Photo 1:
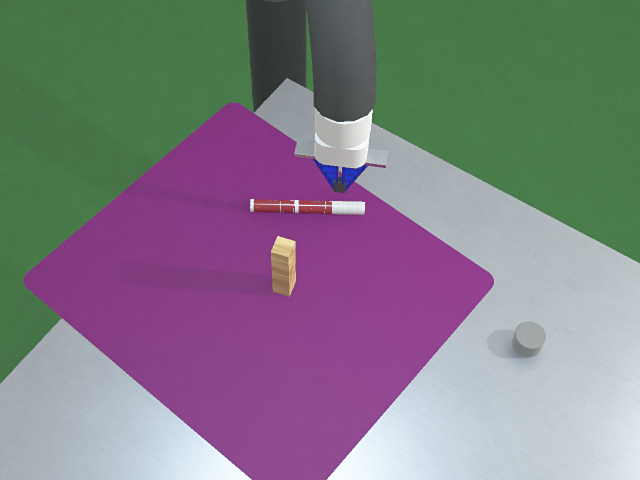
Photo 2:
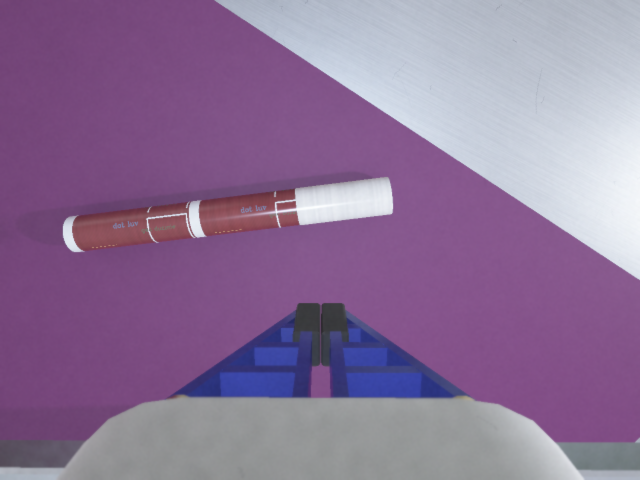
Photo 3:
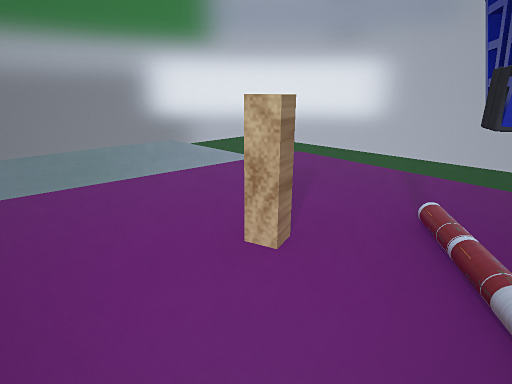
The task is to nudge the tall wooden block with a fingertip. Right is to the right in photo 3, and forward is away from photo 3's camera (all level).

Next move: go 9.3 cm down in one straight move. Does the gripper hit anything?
Yes.
